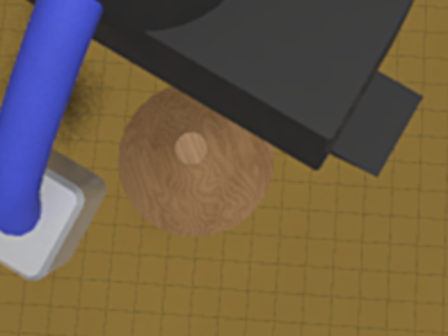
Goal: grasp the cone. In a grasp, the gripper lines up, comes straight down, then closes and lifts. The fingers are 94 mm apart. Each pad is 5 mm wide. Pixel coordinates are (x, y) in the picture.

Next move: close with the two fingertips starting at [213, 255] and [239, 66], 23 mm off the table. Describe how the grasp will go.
It slips out as the fingers close.
